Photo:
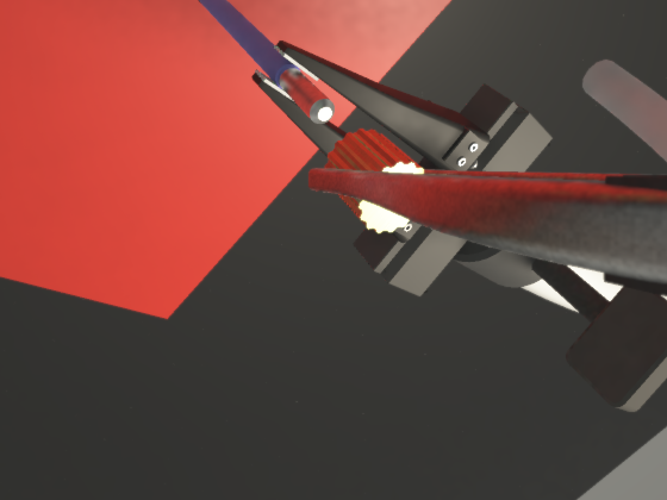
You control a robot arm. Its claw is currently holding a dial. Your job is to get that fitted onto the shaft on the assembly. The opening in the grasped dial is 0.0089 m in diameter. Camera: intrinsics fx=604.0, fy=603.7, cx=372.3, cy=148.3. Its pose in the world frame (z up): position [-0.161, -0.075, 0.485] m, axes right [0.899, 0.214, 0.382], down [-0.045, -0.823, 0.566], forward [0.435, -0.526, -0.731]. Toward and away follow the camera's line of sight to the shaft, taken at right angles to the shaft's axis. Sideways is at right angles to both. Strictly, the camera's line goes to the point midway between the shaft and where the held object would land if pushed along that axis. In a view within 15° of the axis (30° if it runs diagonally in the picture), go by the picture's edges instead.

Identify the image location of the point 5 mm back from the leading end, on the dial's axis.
(366, 169)
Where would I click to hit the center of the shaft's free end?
(325, 114)
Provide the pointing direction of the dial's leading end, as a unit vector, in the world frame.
[-0.07, -0.15, -0.99]
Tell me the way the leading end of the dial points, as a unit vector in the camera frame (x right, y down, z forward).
[-0.47, -0.43, 0.77]
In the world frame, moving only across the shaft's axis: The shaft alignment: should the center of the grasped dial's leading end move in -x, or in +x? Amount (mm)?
0.1 mm -x
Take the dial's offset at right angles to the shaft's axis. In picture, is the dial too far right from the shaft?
No
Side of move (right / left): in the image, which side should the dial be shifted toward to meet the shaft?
Right
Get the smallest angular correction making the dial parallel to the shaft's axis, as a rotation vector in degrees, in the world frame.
[2, 0, 0]
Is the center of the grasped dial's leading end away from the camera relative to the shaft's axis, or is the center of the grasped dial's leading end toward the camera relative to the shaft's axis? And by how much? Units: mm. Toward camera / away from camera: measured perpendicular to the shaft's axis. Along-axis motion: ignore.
2.8 mm away
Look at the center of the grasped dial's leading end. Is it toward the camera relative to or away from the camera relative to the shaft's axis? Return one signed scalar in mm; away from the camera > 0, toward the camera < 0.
+2.8
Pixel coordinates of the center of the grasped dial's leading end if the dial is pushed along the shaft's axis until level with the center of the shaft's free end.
(323, 125)
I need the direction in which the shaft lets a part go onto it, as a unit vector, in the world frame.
[-0.07, -0.12, -0.99]
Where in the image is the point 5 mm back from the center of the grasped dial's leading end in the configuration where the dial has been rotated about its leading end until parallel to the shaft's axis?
(366, 170)
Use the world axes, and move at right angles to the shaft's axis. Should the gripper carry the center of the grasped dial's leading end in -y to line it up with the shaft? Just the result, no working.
No
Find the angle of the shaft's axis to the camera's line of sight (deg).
35
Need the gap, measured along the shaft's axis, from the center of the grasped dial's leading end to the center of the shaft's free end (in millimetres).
23.8
